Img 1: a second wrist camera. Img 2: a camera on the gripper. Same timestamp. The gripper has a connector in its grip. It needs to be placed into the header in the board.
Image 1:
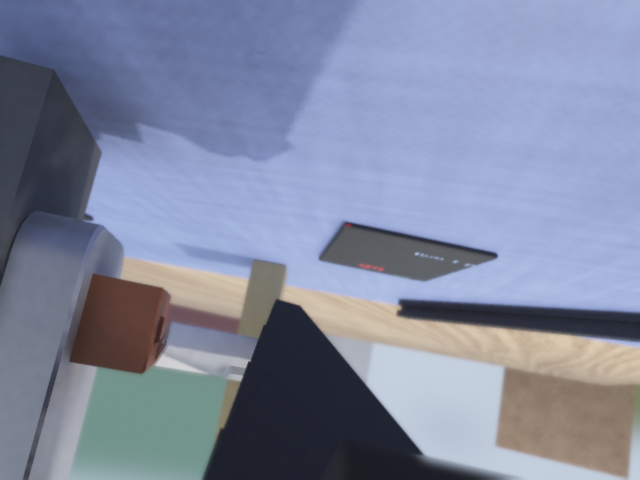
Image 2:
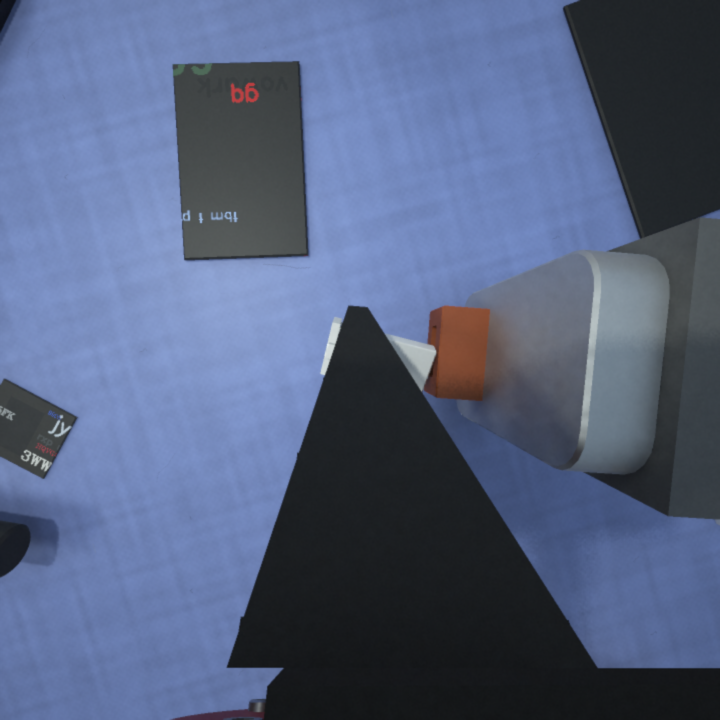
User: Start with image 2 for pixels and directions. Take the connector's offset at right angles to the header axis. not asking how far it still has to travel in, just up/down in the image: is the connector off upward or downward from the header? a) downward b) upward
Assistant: a
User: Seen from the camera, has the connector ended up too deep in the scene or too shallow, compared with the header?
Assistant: Too shallow
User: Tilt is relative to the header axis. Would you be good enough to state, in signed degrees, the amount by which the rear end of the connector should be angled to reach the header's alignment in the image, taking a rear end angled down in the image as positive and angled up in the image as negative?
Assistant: +10°
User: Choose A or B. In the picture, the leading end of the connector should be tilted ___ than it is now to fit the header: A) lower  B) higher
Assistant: B
